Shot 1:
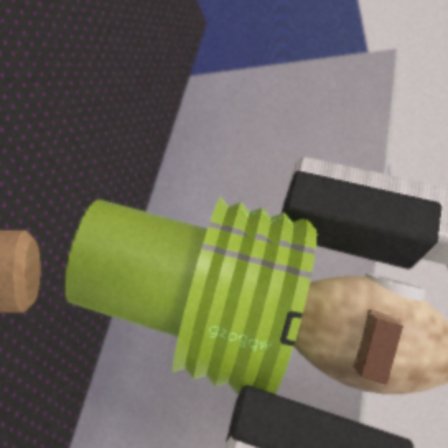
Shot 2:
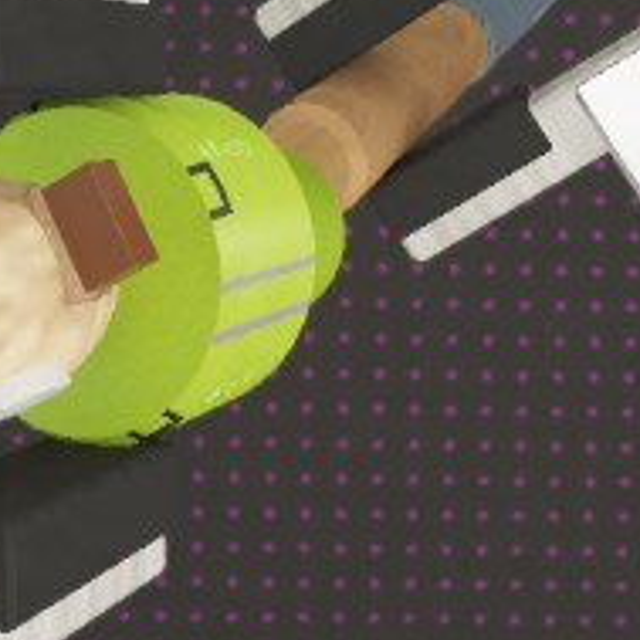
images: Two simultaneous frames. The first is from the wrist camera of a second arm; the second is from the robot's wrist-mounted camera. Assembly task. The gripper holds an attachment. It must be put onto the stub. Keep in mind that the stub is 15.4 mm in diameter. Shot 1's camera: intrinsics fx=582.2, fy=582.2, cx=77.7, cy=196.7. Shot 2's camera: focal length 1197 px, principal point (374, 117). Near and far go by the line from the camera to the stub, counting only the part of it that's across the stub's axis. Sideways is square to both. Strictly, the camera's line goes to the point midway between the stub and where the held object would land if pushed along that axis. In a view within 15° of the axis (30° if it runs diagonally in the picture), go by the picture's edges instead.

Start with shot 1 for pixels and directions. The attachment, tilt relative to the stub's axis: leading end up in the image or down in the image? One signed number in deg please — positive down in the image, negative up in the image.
-16

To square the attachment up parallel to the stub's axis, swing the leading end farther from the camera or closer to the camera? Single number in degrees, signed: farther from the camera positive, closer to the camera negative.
-6

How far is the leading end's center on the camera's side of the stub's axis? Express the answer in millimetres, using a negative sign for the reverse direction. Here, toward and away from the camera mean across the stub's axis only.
-3.7

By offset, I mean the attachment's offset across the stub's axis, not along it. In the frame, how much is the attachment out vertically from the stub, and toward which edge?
3.9 mm, toward the top edge

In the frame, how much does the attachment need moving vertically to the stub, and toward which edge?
3.9 mm, toward the bottom edge

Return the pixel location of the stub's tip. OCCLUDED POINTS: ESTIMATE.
(32, 271)

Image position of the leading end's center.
(84, 250)

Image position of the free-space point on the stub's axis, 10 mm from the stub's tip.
(85, 271)

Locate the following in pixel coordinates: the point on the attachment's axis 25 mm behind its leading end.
(213, 288)

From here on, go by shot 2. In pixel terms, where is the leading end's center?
(267, 230)

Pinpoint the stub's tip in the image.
(305, 165)

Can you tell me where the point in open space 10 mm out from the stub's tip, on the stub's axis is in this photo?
(273, 193)

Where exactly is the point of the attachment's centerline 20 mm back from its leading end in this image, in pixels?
(181, 249)

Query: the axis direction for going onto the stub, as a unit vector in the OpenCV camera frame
[0.34, -0.30, 0.89]

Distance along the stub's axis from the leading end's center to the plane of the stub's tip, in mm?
9.3 mm

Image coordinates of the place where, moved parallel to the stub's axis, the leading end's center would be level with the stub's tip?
(297, 202)

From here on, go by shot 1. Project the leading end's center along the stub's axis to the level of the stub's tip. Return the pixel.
(37, 250)

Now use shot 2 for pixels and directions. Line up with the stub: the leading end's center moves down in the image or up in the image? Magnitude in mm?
2.8 mm up

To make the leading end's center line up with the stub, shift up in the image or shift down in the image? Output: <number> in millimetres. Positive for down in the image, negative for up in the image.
-2.8
